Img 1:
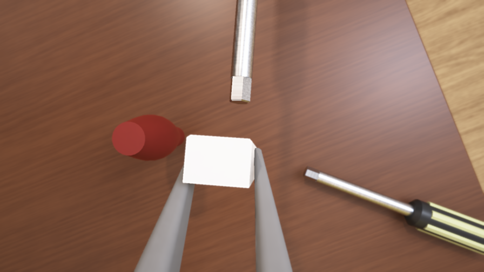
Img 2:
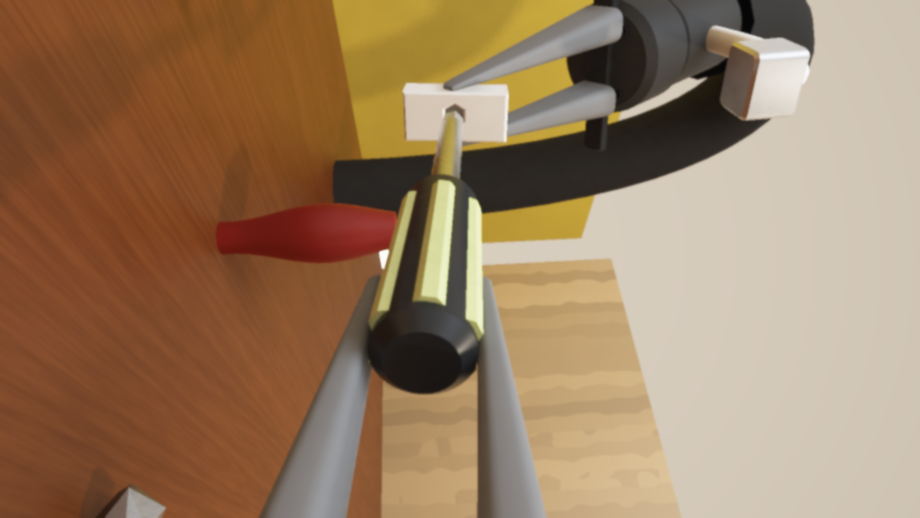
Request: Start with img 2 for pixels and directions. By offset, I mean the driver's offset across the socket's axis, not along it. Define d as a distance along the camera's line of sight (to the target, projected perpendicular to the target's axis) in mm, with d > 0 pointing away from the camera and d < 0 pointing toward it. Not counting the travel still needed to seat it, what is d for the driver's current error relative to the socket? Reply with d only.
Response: -2.2
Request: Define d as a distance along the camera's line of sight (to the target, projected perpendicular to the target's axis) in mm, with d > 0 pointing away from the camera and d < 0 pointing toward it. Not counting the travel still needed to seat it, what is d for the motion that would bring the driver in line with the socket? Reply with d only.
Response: 2.2
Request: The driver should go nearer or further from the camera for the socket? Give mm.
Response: Further, 2.2 mm.
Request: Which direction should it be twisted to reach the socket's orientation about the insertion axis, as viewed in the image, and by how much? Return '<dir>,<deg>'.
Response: counterclockwise,14
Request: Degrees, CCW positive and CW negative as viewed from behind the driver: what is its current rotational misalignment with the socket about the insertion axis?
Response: -14°
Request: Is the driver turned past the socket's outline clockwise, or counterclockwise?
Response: clockwise
